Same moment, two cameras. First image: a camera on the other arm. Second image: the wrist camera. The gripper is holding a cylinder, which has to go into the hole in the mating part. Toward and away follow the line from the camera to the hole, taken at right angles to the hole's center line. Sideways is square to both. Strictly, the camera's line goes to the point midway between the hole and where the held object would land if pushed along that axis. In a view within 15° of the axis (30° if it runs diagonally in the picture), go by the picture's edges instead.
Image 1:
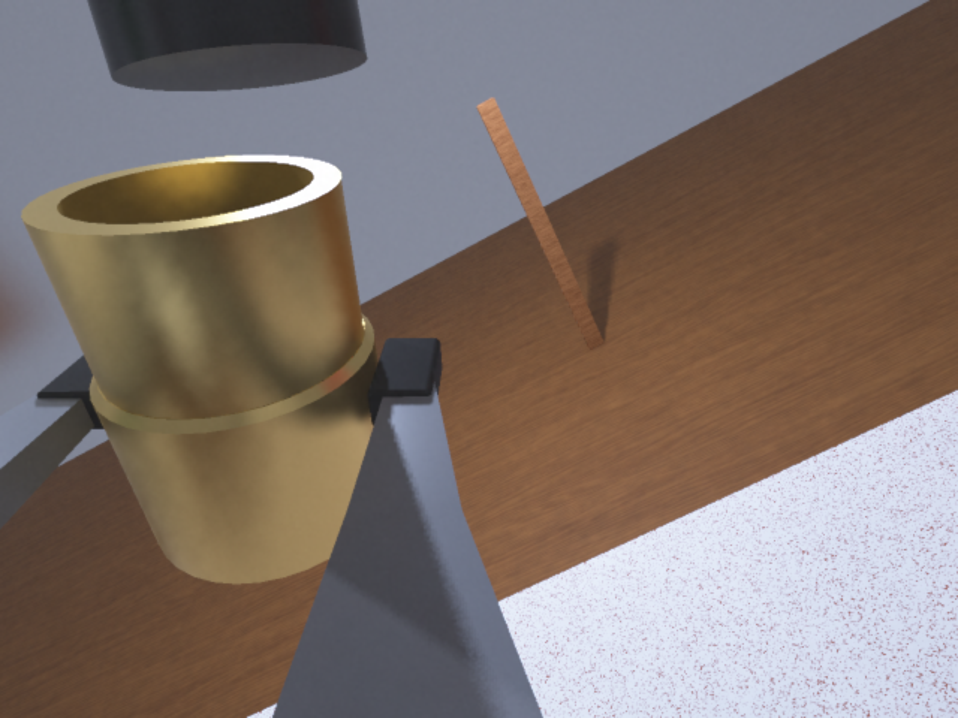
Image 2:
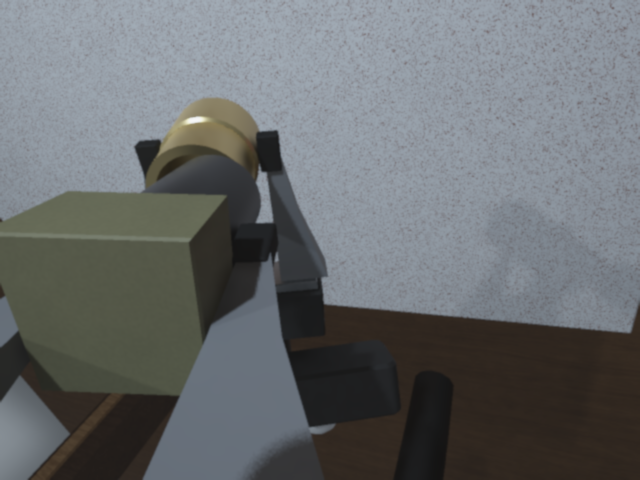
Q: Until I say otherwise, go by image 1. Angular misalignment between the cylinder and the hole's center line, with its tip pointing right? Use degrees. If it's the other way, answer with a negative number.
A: +1

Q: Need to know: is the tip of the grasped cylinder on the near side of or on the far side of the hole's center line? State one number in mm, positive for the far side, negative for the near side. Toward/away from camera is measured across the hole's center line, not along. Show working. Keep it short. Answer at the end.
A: Image 1: tip at (247, 71), hole at (194, 186)
Image 2: tip at (216, 199), hole at (199, 193)
Let g be the gap along the axis, d the offset away from image 1's camera, and s the offset to the right in image 1
s ≈ 9.9 mm
In image 1 it looks 13.1 mm out along the axis: 0.98 g + 0.21 d - 0.01 s = 13.1
In image 2 it looks 5.7 mm across the axis (right is positive): -0.81 d + 0.58 s = 5.7
Solving: g = 13.5 mm, d = 0.1 mm
So: +0.1

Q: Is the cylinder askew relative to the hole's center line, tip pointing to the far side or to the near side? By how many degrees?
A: near side, 13 degrees
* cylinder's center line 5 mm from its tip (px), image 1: (237, 27)
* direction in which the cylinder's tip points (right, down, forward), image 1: [0.12, 0.93, 0.34]
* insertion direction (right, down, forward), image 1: [0.03, 0.85, 0.52]
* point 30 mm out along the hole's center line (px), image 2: (183, 239)
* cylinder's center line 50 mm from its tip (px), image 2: (154, 270)
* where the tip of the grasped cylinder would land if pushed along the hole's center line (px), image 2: (221, 181)
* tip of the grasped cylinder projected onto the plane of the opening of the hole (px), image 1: (270, 177)
